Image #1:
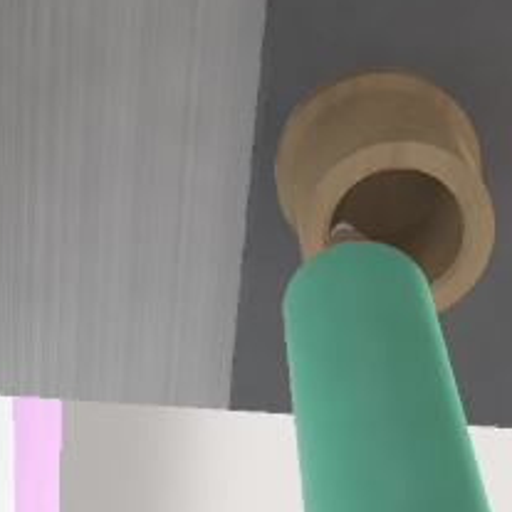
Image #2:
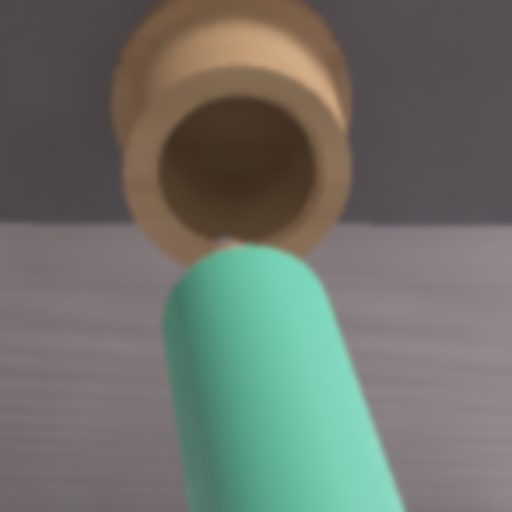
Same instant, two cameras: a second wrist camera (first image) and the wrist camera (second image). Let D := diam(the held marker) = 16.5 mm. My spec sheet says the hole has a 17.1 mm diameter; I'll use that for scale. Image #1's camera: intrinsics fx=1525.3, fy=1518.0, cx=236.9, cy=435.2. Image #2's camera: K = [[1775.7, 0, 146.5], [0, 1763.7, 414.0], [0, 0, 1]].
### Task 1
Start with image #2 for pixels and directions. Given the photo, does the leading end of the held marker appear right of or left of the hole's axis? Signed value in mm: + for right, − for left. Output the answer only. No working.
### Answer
-1.8

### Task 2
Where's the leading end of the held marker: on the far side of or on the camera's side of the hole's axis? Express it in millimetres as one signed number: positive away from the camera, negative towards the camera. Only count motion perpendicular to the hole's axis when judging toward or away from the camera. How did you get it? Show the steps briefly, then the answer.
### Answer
Image #2: leading end at [225, 243], hole at [237, 174]
Image #1: leading end at [342, 228], hole at [397, 235]
Let g be the gap along the axis, d the offset away from image #2's camera, and s the offset to the right in image #2
s ≈ -1.8 mm
In image #2 it looks 7.3 mm out along the axis: 0.36 g + 0.93 d + 0.01 s = 7.3
In image #1 it looks -2.9 mm out along the axis: 0.39 g - 0.29 d + 0.88 s = -2.9
Solving: g = 1.9 mm, d = 7.1 mm
Answer: +7.1

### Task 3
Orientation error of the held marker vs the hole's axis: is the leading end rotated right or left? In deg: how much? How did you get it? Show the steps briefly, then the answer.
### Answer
Leading end at [225, 243]
50 mm back along its center line: [283, 473]
If it were straight, that would be at [240, 477]
The difference has a component of 43.1 px right
At about 12.04 px/mm, that's 43.1 / 12.04 = 3.6 mm
Its rear end leans asin(3.6 / 50) = 4° that way, so its leading end points left
Answer: Left, 4°

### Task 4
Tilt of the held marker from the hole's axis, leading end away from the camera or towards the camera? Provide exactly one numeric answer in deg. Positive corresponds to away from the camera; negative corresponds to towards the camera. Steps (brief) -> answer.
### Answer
Leading end at [225, 243]
50 mm back along its center line: [283, 473]
If it were straight, that would be at [240, 477]
The difference has a component of 0.6 px towards the camera
At about 10.28 px/mm, that's 0.6 / 10.28 = 0.1 mm
Its rear end leans asin(0.1 / 50) = 0° that way
Answer: 0
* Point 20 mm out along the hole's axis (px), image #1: [417, 300]
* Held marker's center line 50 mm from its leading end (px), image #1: [384, 453]
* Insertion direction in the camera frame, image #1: [-0.02, -0.49, 0.87]
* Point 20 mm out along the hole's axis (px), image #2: [243, 247]
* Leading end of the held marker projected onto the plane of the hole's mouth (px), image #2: [224, 236]
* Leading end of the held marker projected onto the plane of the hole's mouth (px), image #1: [340, 222]

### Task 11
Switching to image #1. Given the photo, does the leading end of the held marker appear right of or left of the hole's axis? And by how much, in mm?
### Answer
Left, 6.4 mm

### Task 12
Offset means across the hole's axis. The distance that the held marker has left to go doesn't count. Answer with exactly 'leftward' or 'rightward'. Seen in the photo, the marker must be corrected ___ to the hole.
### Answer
rightward

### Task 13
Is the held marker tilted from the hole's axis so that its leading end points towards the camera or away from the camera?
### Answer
Towards
